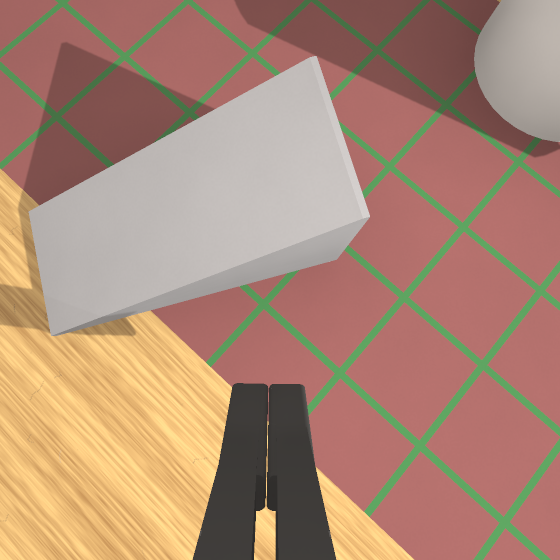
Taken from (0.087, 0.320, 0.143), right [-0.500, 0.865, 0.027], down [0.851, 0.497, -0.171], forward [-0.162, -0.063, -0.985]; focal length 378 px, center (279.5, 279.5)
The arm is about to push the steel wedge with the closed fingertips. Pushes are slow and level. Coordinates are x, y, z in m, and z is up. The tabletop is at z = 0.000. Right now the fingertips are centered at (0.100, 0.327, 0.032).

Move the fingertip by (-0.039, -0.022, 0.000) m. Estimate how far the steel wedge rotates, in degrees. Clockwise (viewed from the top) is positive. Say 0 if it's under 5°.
-8
